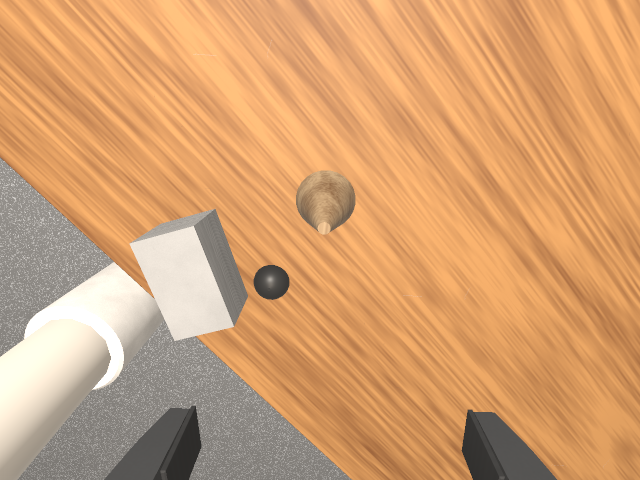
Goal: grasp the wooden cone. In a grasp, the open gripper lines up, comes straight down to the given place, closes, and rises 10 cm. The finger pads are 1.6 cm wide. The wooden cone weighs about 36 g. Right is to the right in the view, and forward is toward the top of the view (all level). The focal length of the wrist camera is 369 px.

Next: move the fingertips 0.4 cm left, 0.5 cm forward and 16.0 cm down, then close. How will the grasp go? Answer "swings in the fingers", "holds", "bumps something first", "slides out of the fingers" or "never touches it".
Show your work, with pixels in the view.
Open fingertips: (269, 240) and (381, 240)
Their height above the table: 5.0 cm
Way in: clear.
The fingers overlap it by 0.6 cm from their tips.
They meet a corner or a slope.
That's too steep for friction to hold.
Answer: slides out of the fingers

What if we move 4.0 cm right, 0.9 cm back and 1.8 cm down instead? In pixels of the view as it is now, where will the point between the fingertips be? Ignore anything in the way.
(444, 409)

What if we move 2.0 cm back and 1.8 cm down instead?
(329, 432)

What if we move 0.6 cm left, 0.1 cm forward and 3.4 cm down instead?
(314, 355)

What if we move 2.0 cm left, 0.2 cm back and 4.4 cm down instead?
(281, 346)

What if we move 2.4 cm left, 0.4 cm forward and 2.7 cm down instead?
(264, 360)

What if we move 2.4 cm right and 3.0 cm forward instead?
(419, 343)

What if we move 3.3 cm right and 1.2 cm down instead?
(429, 399)

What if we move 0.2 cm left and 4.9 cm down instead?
(326, 336)
